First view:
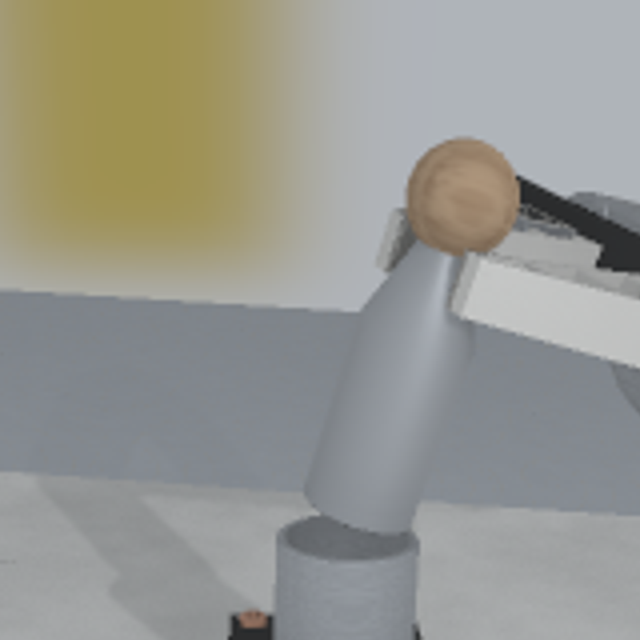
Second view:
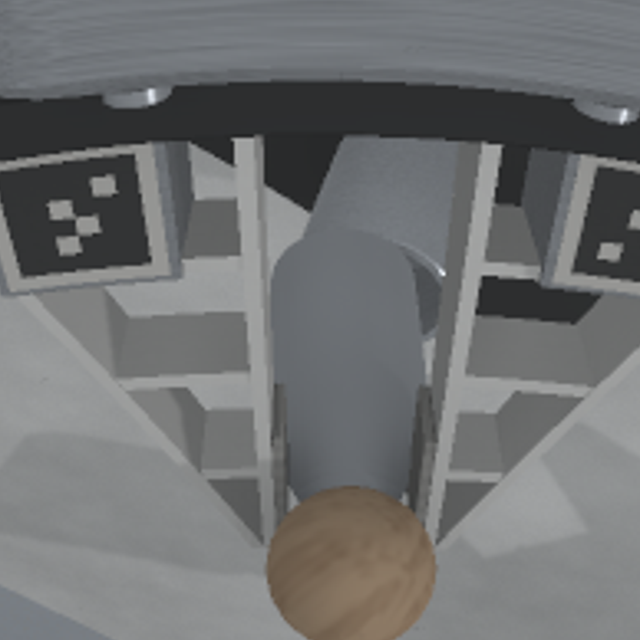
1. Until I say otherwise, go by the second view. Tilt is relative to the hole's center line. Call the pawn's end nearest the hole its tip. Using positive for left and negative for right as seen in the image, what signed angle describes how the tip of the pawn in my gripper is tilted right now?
11°
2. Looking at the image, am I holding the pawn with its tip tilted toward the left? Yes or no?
Yes
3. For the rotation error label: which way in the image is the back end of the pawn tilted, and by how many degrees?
Right, 11°
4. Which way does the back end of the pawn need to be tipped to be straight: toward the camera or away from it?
The back end needs to be tipped away from the camera.
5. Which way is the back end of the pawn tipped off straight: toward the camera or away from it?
The back end is tipped toward the camera.
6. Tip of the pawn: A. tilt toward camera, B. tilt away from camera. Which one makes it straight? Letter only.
A
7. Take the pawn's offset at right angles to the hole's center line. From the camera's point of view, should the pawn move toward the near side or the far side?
Toward the far side.
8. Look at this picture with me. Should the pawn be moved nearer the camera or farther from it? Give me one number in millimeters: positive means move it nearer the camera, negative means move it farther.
-4.7 mm
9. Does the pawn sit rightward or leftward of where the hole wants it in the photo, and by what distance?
Leftward, 4.9 mm
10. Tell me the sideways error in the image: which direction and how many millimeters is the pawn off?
Left, 4.9 mm
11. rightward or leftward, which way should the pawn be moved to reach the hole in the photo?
rightward
